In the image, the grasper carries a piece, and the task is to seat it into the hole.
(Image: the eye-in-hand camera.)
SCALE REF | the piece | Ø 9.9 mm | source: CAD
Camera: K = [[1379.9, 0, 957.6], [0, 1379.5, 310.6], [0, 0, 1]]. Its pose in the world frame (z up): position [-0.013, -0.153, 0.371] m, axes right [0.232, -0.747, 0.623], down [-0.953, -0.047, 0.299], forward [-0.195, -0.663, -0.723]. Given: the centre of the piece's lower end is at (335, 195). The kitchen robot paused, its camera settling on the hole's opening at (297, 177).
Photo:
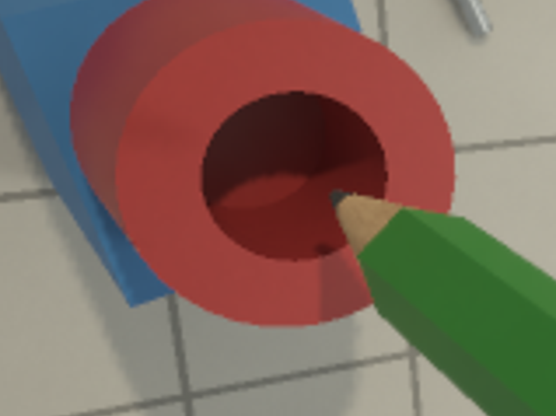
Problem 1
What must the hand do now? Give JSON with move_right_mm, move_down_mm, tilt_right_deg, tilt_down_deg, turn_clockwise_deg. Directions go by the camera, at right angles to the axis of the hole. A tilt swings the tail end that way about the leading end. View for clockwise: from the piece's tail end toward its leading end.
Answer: {"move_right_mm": -0.5, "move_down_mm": 0.8, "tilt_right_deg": 0, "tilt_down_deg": 0, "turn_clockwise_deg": 0}
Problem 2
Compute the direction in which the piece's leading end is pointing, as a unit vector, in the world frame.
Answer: [0.00, 0.00, -1.00]
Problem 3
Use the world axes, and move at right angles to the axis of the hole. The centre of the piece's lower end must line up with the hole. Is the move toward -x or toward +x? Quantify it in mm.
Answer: -x, 0.9 mm
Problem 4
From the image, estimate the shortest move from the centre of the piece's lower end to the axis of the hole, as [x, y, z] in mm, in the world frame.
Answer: [-0.9, 0.2, 0.0]
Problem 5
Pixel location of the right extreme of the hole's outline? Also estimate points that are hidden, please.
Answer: (386, 162)
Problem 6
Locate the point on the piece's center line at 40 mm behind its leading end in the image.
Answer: (504, 331)
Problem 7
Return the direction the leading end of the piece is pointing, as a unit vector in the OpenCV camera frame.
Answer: [-0.62, -0.30, 0.72]
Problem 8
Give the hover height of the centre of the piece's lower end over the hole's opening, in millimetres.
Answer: 10.9 mm
